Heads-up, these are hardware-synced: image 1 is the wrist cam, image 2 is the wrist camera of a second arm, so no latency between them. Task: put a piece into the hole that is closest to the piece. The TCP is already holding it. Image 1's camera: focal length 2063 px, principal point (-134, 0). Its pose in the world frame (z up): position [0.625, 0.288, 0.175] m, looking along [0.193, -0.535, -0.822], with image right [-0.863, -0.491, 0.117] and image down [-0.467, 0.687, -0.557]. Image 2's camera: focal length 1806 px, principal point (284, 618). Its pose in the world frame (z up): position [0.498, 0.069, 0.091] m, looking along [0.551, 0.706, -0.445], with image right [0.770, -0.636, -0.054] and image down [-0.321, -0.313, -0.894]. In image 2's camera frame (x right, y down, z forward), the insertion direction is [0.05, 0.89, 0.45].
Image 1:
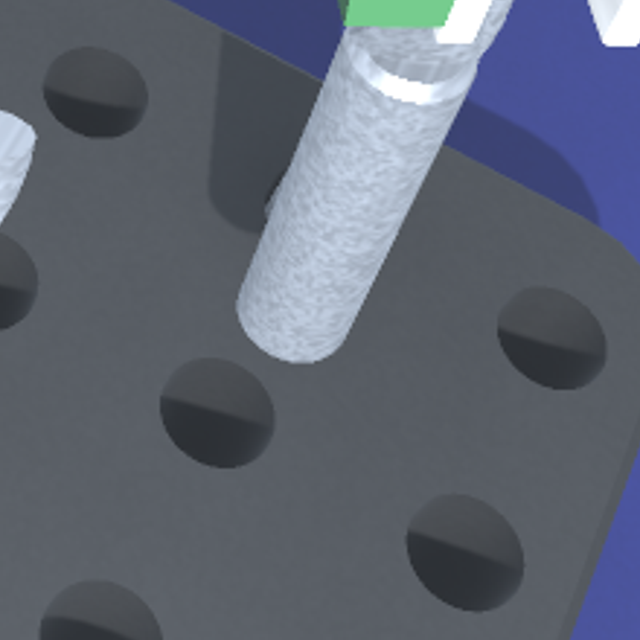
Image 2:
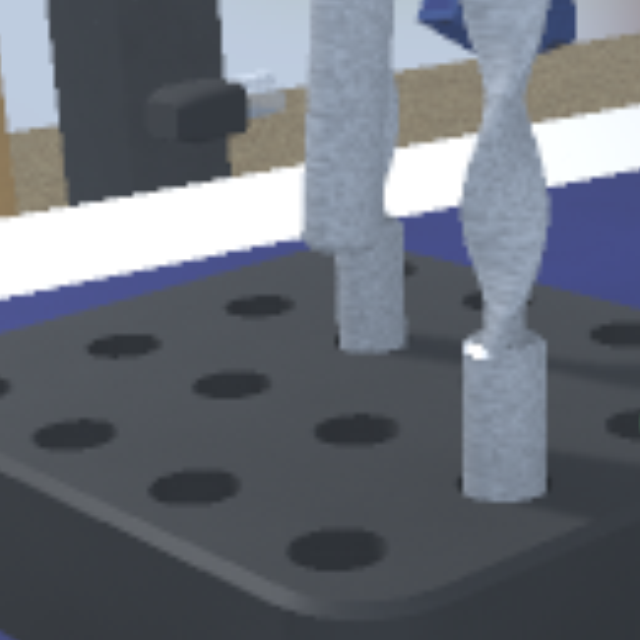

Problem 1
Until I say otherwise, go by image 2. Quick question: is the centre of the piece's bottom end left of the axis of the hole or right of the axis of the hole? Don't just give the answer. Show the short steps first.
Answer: Leading end at (340, 246), hole at (357, 430)
Gap along the axis ≈ 20.0 mm
Pushed straight in, it lands at (347, 429)
Its miss has a component of 9.6 px left
Scale that way ≈ 9.3 px/mm
Offset = 9.6 / 9.3 = 1.0 mm
=> left
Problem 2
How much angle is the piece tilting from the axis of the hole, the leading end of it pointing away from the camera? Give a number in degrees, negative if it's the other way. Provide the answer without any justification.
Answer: -1
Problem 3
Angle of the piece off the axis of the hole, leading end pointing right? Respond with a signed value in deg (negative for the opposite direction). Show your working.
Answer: Leading end at (340, 246)
20 mm back along its center line: (350, 44)
If it were straight, that would be at (332, 45)
The difference has a component of 18.6 px right
At about 10.22 px/mm, that's 18.6 / 10.22 = 1.8 mm
Its back end leans asin(1.8 / 20) = 5° that way, so its leading end points left
=> -5
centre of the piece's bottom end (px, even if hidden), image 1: (290, 318)
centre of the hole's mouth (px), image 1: (217, 412)
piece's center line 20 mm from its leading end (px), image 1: (359, 165)
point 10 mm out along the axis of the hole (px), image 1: (250, 361)
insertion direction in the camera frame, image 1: [-0.12, 0.56, 0.82]
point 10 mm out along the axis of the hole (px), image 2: (354, 340)
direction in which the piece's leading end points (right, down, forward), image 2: [-0.04, 0.90, 0.43]
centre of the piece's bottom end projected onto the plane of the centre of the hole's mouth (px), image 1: (219, 424)
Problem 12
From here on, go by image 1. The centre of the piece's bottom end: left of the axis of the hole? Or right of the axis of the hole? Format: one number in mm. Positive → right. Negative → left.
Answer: 0.1
